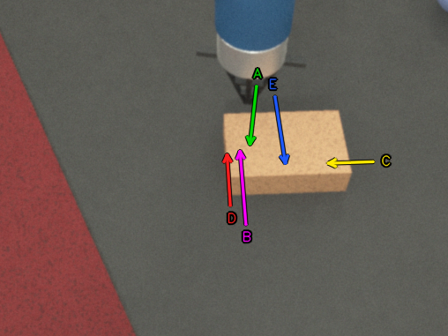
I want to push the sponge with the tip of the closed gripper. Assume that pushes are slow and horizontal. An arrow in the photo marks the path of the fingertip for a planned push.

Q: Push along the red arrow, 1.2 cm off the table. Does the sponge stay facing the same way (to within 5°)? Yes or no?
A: No
